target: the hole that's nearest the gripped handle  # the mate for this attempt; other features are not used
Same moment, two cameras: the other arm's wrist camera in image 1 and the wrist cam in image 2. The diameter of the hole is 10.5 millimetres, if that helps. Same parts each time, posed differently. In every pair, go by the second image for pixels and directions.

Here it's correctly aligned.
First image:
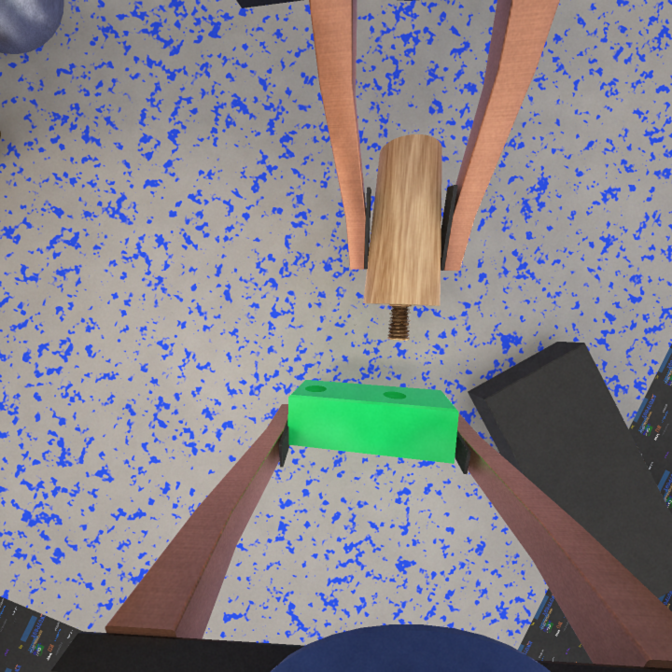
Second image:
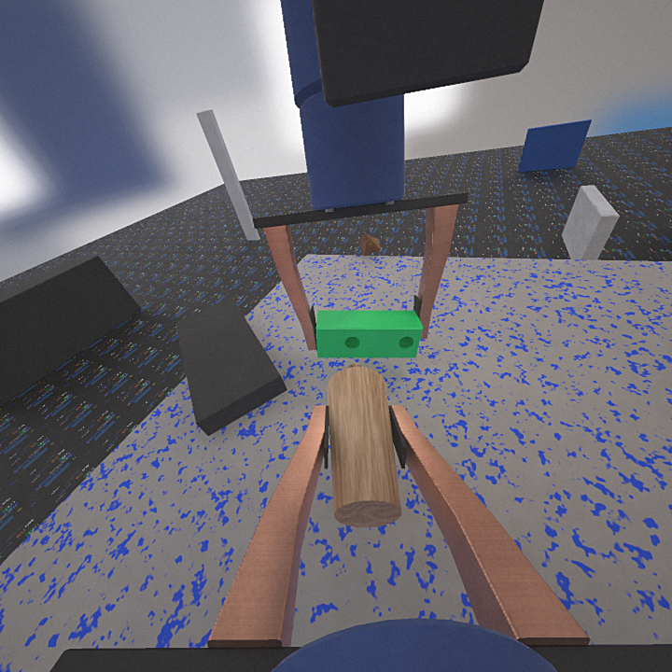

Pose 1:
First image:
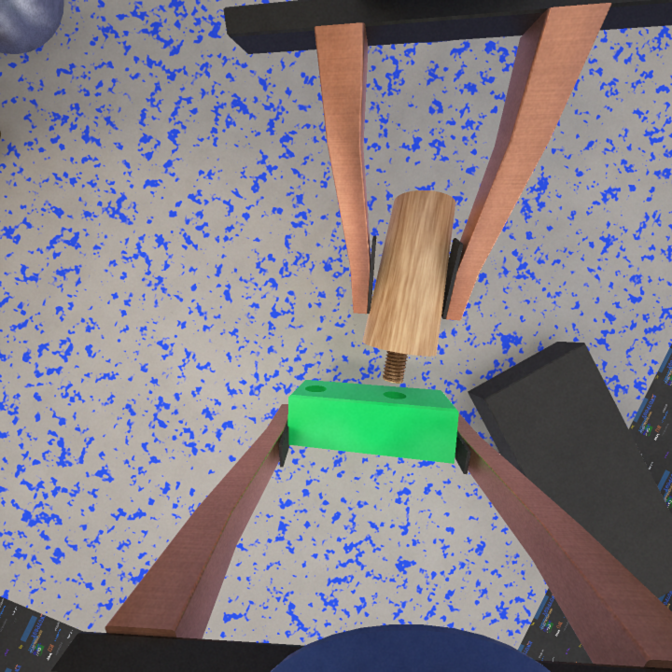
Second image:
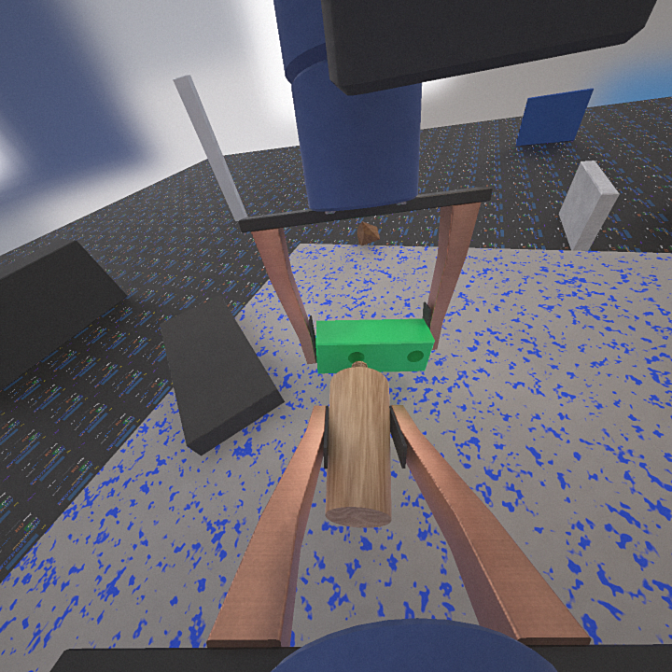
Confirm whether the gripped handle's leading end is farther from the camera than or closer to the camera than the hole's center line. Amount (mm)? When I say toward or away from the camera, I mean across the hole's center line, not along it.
0.8 mm farther
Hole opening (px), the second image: (356, 357)

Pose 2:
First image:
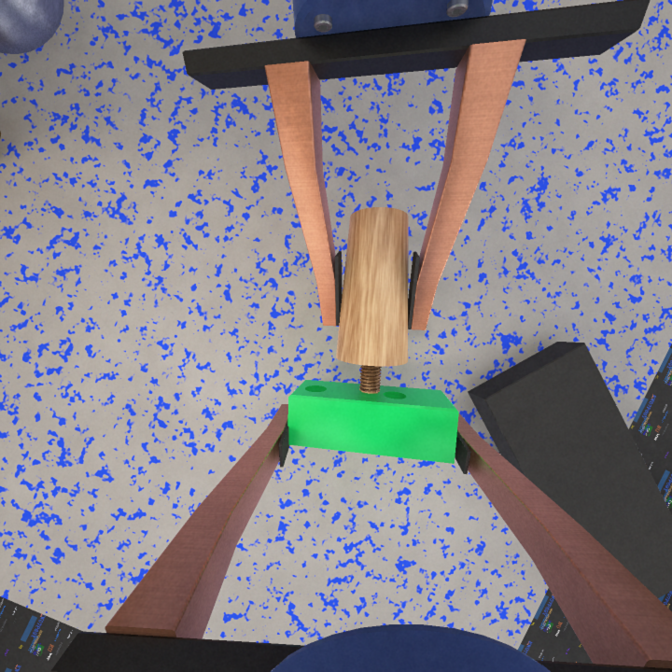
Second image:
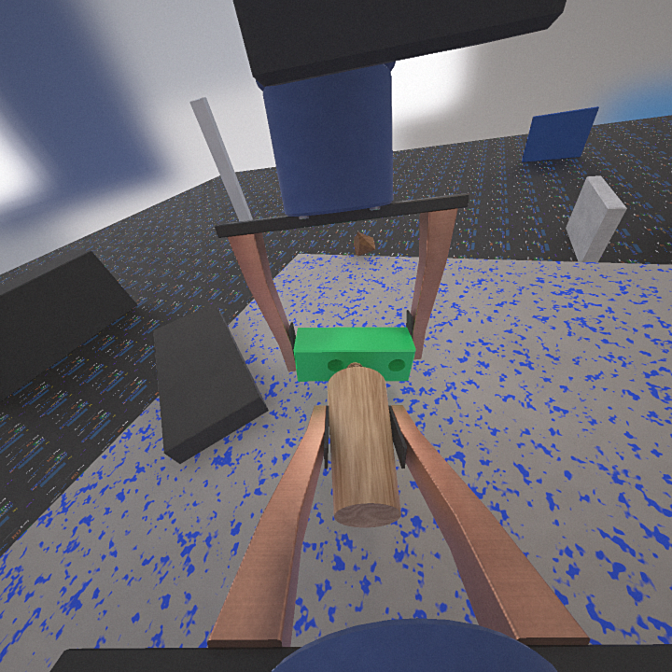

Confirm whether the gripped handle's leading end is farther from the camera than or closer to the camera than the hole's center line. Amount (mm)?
1.8 mm farther

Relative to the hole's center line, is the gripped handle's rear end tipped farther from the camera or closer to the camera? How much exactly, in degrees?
0°
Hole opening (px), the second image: (335, 365)

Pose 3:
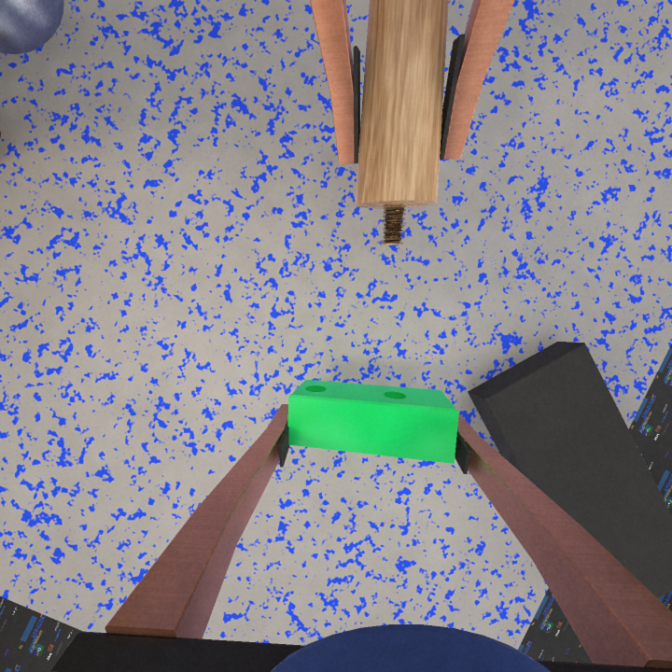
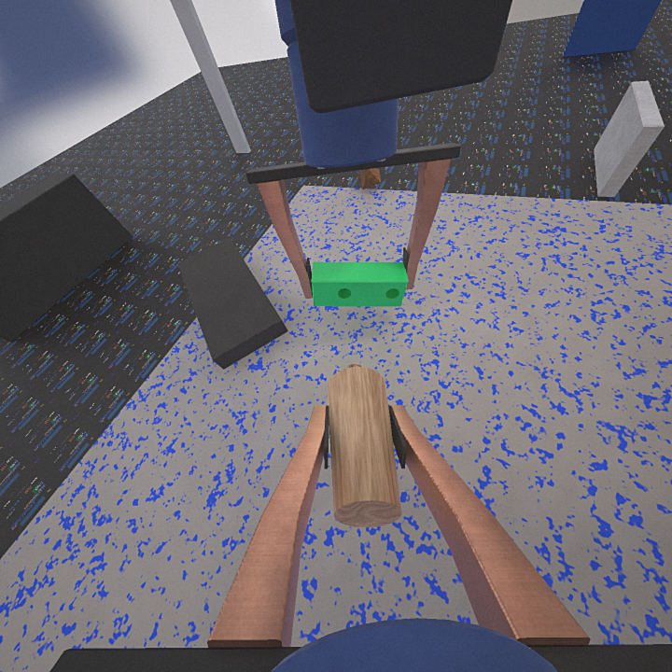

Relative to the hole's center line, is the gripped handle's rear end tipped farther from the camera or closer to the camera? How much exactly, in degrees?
15° closer
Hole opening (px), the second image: (344, 293)
